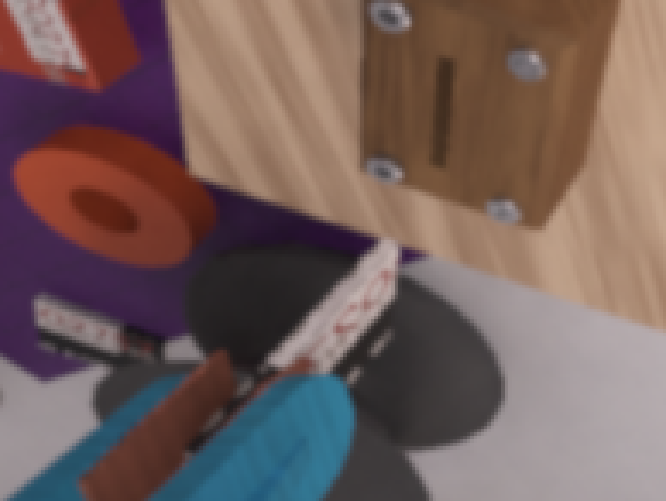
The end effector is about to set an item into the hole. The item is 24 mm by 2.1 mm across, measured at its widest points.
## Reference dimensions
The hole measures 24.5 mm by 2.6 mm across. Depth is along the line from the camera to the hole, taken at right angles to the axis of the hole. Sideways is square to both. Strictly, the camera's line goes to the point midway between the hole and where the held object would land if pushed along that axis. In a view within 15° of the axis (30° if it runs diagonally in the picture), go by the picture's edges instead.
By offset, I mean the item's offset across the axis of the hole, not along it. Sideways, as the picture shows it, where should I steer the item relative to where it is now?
Further left
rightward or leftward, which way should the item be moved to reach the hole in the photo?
leftward
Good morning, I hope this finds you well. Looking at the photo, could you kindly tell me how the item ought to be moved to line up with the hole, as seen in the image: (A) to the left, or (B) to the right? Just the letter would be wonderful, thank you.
A
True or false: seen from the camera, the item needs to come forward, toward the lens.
True
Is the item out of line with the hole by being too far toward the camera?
No
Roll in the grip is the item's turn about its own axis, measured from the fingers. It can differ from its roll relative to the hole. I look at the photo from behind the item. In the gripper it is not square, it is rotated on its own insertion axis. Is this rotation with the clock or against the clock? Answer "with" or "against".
with
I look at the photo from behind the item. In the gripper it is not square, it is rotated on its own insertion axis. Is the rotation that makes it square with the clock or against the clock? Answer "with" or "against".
against
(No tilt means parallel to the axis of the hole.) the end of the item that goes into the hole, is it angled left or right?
right
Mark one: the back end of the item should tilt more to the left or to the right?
right
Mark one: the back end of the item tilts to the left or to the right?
left
